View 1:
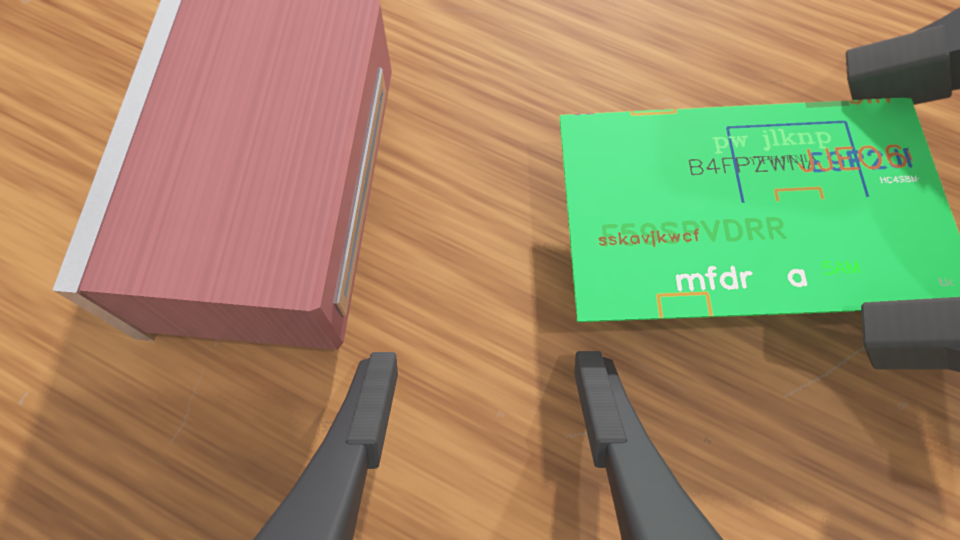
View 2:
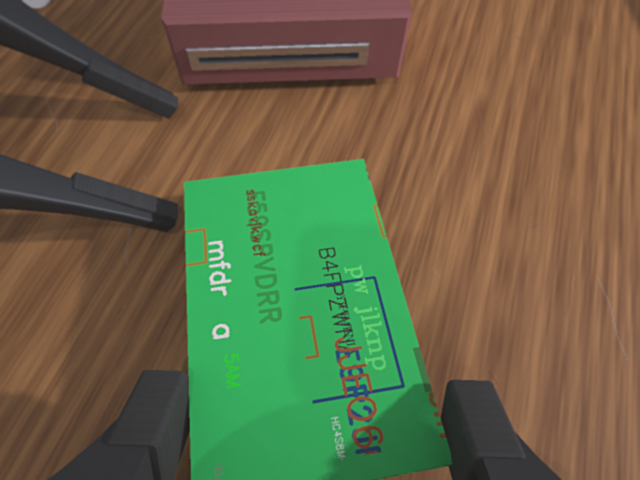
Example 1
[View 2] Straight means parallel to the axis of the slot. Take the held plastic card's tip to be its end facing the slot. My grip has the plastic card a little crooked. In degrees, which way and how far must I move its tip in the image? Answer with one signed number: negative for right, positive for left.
-6°
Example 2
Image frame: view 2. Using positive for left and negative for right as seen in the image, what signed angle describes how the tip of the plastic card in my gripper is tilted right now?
6°
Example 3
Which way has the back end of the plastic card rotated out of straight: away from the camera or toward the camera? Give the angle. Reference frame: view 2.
Toward the camera, 4°
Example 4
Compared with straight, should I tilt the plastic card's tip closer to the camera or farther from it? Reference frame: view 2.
Closer to the camera.
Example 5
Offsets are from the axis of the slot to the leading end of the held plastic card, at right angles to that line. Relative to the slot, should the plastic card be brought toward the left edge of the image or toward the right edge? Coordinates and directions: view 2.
It should be brought toward the right edge.
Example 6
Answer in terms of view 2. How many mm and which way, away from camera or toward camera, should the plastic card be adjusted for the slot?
0.9 mm toward the camera.
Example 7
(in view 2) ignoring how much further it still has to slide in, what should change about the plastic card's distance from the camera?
make it closer
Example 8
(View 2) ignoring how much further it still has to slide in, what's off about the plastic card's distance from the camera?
it's too far
